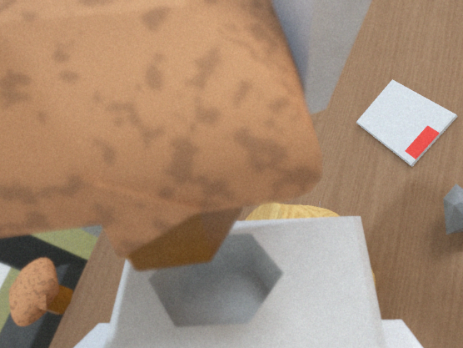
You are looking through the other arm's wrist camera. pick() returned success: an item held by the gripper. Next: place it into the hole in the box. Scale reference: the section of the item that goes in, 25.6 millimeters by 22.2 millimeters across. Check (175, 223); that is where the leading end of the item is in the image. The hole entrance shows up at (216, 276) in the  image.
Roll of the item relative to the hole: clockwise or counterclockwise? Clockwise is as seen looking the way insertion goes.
counterclockwise
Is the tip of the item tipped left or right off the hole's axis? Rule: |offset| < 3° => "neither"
neither
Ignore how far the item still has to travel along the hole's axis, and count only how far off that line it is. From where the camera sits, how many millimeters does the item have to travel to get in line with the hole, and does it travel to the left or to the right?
5.1 mm, to the right
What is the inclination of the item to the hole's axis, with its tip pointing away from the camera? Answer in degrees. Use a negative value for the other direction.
2.3
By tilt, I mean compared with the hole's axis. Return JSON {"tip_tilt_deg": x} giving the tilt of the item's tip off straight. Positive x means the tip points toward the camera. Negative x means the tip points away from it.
{"tip_tilt_deg": -2.3}
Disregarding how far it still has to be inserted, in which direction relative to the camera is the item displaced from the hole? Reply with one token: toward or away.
away
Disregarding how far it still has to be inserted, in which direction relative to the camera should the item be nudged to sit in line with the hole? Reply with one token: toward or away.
toward
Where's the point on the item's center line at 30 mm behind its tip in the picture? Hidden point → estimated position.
(129, 74)
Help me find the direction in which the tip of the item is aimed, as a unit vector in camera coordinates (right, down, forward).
[0.01, 0.65, 0.76]
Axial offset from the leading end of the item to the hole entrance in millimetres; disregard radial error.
10.2 mm
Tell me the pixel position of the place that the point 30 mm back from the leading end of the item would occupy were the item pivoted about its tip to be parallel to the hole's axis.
(133, 69)
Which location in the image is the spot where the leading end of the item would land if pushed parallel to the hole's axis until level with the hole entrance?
(185, 259)
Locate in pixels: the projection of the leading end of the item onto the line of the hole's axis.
(208, 239)
